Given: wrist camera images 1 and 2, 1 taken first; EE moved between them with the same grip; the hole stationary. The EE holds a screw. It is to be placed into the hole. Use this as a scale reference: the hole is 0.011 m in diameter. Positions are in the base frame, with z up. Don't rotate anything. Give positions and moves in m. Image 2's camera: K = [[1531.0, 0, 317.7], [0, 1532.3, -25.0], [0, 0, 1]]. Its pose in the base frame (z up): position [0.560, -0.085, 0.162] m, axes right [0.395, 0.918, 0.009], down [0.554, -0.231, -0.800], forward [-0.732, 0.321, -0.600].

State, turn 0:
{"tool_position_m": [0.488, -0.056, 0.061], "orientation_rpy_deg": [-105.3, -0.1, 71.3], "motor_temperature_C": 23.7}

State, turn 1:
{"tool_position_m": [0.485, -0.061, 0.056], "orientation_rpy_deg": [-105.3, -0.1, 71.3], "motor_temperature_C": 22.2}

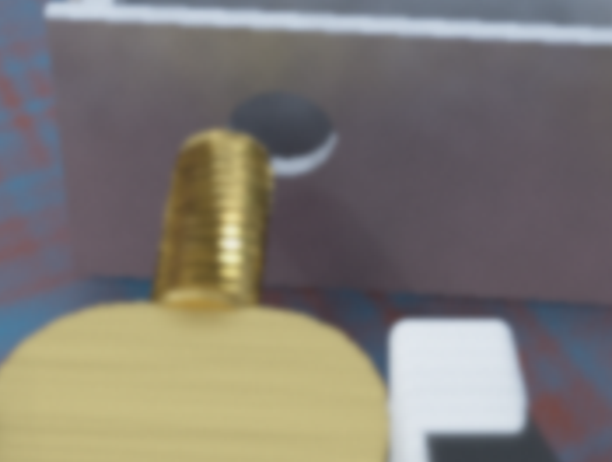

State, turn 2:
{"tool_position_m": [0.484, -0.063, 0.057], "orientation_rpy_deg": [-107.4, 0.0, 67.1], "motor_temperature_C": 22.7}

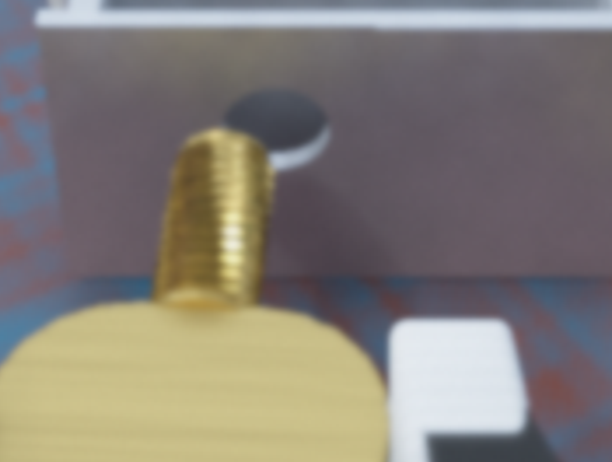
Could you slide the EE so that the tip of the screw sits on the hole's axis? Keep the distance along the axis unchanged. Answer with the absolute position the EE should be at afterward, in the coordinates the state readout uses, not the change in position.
[0.486, -0.058, 0.056]

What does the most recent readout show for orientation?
[-107.4, 0.0, 67.1]

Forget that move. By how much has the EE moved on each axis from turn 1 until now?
[-0.001, -0.002, 0.001]
